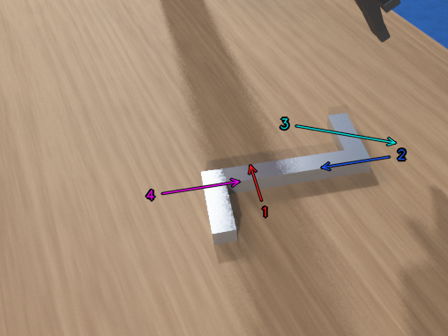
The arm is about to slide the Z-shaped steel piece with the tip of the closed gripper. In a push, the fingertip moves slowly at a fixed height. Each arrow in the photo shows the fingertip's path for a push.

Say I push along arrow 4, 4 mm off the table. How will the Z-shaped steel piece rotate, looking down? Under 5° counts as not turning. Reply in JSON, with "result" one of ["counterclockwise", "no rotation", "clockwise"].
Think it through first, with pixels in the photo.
The push goes from (162, 193) to (238, 181).
In the photo, it goes mostly right.
The center of mass is at (287, 171).
The push's line passes through the center of mass.
Pushing right, through the center of mass, slides it with almost no turn.
Answer: {"result": "no rotation"}
